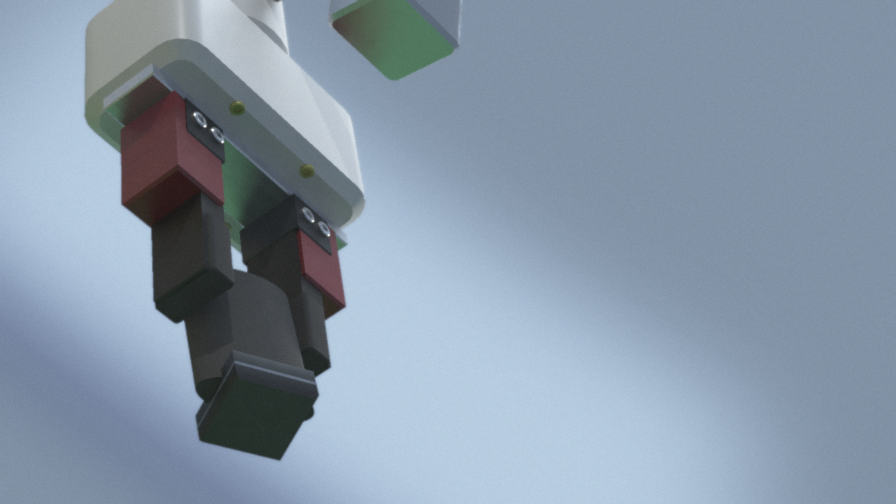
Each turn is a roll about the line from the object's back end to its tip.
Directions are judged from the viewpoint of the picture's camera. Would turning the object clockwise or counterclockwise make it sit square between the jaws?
clockwise
